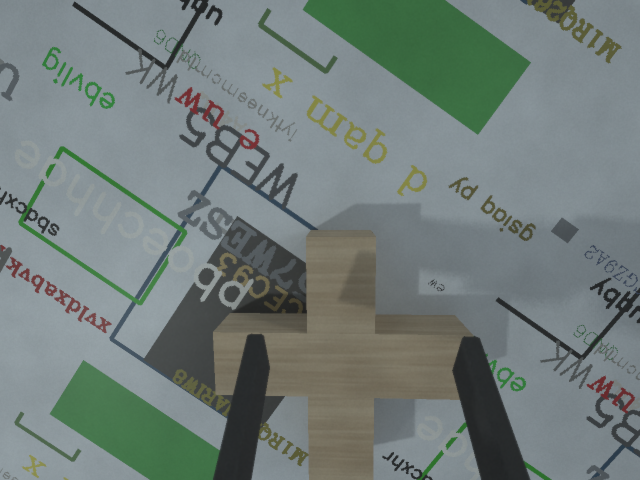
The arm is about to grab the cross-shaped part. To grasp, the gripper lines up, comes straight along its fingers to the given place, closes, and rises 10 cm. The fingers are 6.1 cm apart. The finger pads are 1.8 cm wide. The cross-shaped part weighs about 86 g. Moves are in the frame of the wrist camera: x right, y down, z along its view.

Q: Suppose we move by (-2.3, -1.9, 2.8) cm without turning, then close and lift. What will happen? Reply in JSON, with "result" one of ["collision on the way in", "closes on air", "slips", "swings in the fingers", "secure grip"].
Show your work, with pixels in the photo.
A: Open fingertips: (221, 283) and (372, 283)
Their height above the table: 3.3 cm
Way in: clear.
Between the pads: nothing. They close 0.3 cm short of it.
Answer: {"result": "closes on air"}

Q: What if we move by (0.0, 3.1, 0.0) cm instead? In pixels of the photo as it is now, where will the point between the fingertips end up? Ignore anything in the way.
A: (360, 443)

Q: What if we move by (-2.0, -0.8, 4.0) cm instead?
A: (303, 305)

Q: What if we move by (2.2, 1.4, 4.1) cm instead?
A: (400, 354)

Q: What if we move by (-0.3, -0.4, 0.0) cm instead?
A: (351, 339)

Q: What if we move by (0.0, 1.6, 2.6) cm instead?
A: (354, 371)

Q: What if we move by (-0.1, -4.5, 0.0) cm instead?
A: (356, 210)

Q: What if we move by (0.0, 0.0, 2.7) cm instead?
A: (353, 330)

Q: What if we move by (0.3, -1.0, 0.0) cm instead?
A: (371, 318)
